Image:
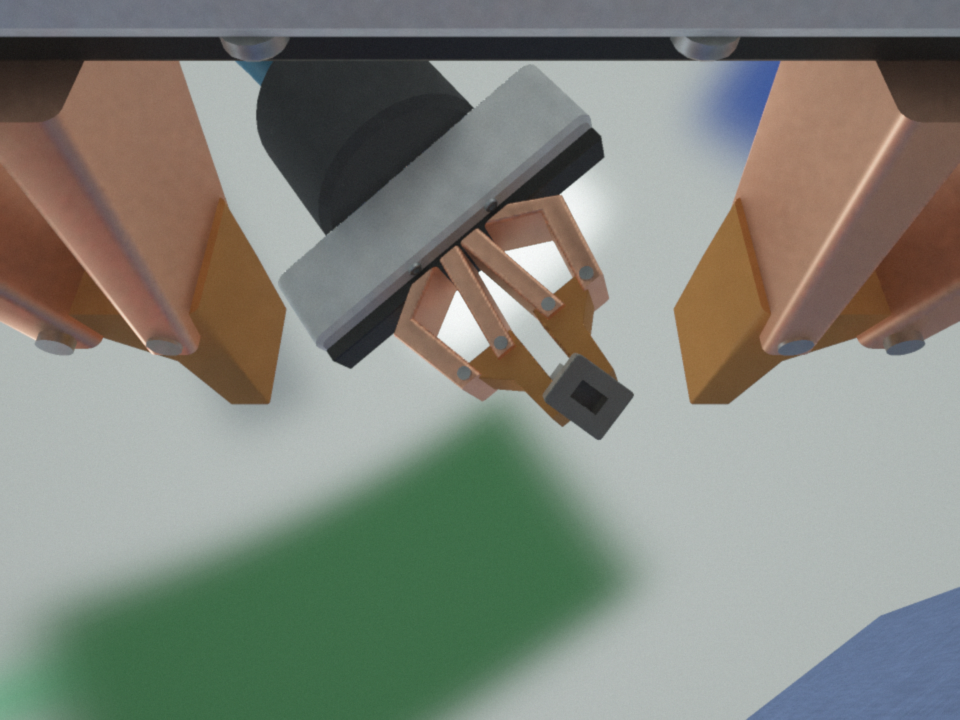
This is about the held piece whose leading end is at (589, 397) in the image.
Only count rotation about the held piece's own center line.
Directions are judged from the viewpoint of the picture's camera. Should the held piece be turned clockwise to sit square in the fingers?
Yes
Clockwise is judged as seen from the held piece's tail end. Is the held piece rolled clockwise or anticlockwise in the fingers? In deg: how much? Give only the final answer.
Clockwise, 15 degrees
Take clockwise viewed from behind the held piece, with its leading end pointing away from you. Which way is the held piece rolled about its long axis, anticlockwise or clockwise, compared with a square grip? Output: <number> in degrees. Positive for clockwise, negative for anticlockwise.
15
